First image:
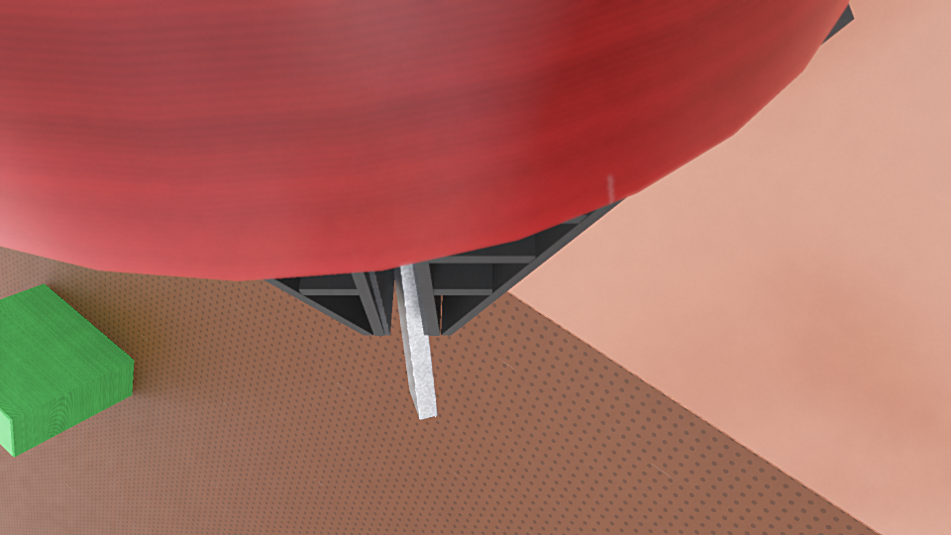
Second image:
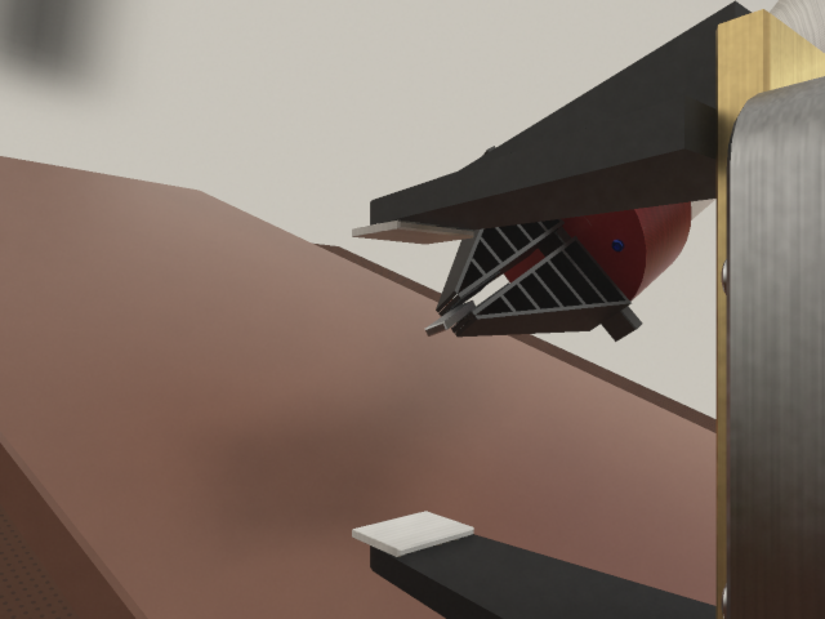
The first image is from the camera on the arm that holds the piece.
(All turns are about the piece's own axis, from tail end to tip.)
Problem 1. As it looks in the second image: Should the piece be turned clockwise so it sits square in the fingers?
no
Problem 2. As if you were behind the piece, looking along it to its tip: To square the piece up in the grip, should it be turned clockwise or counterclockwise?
clockwise
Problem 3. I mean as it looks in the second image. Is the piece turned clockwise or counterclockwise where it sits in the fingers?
clockwise
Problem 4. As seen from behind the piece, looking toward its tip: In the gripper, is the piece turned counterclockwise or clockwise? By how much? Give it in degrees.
18 deg counterclockwise
